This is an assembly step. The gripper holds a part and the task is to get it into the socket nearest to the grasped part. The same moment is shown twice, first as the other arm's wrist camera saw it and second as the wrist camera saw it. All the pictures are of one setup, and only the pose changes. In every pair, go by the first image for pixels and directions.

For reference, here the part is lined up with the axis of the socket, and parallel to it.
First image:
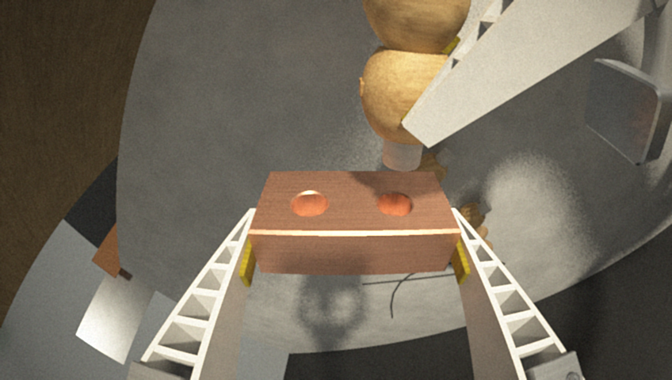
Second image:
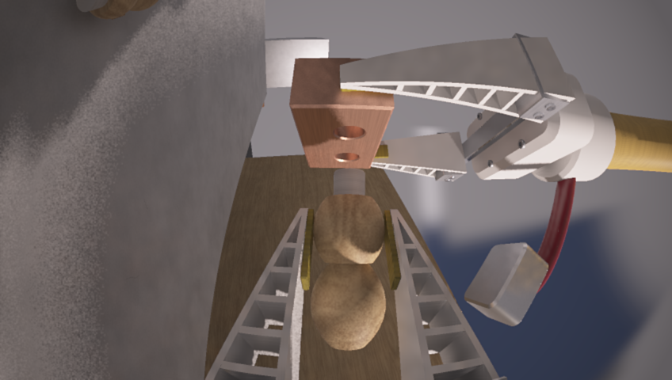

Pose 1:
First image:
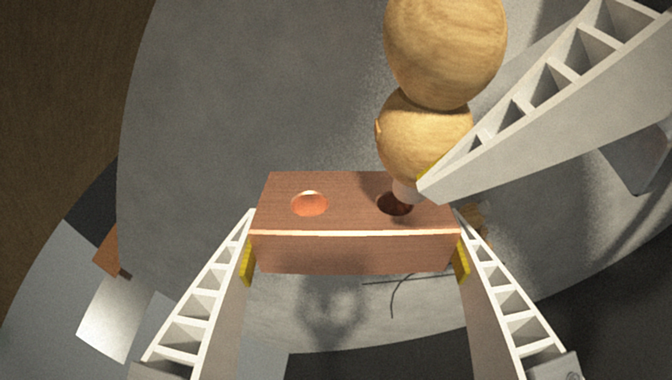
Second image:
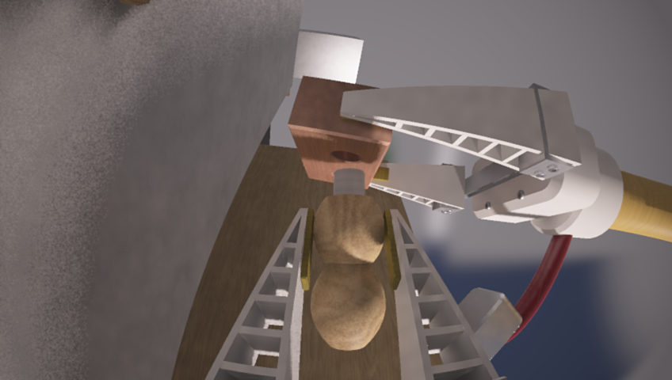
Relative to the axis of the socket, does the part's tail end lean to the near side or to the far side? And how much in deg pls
Near side, 9.8°
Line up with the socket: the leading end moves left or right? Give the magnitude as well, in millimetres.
Left, 4.7 mm
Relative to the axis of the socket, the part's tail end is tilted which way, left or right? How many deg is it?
Right, 3.2°
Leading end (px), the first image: [409, 190]
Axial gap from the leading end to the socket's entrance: 7.7 mm

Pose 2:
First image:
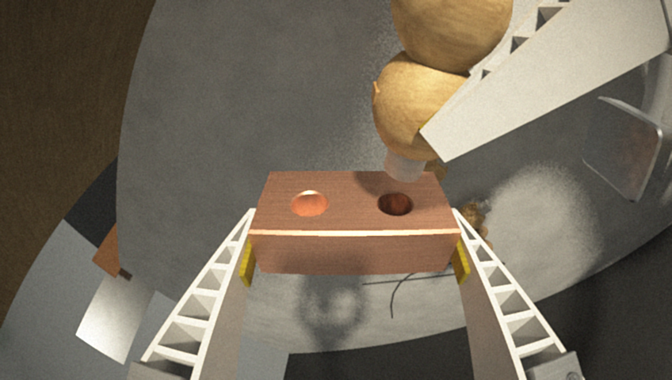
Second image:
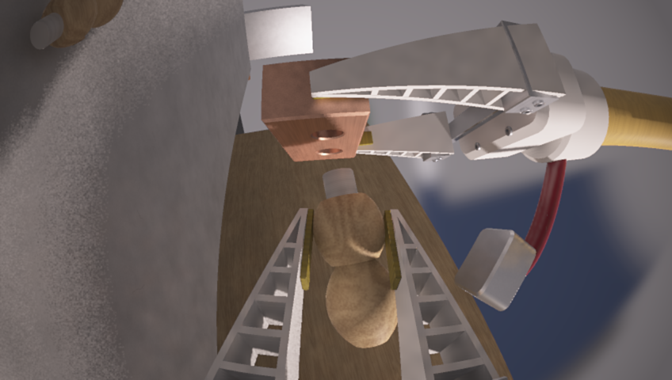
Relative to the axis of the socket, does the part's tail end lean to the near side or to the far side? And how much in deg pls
Near side, 5.1°
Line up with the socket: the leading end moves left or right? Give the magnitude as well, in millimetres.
Left, 0.9 mm
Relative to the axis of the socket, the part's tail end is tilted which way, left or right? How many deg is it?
Right, 8.4°
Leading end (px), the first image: [402, 169]
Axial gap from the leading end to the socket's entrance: 16.9 mm

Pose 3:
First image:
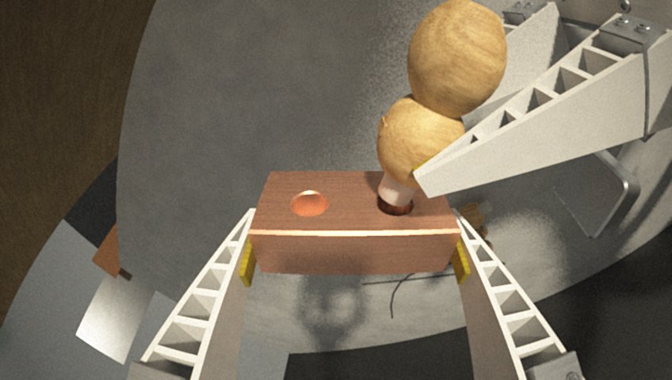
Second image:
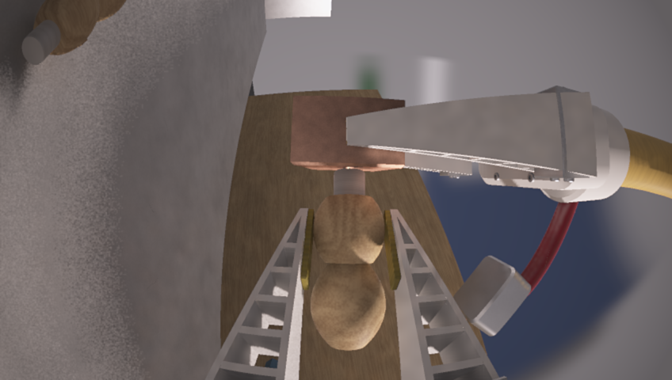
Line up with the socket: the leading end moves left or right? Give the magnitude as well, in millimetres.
Right, 0.8 mm
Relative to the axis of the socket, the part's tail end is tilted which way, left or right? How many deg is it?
Right, 15.5°
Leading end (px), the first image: [393, 195]
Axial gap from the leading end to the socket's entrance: 1.8 mm
